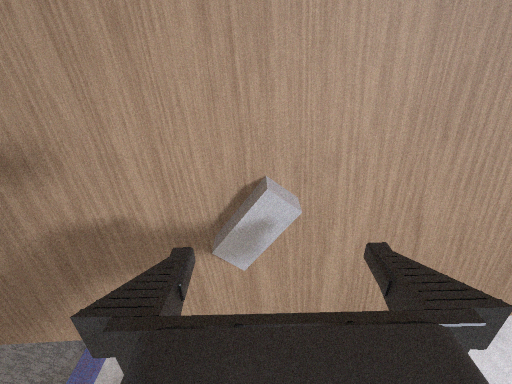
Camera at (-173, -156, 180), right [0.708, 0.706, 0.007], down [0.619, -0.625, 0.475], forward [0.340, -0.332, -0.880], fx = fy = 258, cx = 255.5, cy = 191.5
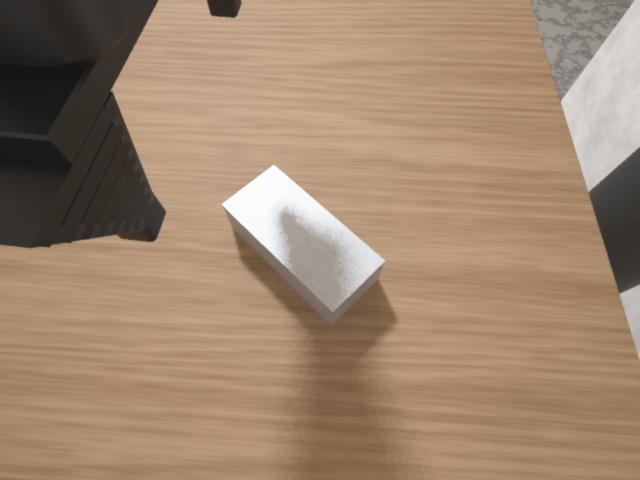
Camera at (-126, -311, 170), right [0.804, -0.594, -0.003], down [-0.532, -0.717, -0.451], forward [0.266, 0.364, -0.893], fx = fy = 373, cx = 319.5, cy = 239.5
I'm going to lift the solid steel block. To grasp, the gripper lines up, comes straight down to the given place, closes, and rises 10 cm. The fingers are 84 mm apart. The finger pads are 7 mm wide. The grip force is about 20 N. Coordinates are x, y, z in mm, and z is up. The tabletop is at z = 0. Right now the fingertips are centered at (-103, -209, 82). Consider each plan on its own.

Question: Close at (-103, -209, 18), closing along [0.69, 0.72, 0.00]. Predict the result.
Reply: It slips out as the fingers close.

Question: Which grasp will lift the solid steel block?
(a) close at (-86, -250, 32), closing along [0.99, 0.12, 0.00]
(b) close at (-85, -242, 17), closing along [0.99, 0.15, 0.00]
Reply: (b)

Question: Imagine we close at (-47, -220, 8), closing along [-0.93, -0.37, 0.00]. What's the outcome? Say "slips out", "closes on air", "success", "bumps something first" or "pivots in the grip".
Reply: bumps something first

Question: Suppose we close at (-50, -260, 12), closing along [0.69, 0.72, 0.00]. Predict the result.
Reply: A finger catches its edge, and pushes it aside.

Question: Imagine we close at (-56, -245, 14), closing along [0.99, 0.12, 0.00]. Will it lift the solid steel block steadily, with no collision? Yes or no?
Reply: No

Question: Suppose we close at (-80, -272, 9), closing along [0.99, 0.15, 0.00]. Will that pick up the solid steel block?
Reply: Yes

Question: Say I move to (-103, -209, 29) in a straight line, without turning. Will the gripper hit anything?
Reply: No.

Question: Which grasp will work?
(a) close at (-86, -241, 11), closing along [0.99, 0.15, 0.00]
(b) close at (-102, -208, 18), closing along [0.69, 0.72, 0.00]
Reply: (a)

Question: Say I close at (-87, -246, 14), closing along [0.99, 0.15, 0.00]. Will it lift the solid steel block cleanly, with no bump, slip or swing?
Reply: Yes

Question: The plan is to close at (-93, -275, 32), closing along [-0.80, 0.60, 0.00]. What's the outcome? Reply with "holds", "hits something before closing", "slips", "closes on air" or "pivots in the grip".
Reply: closes on air
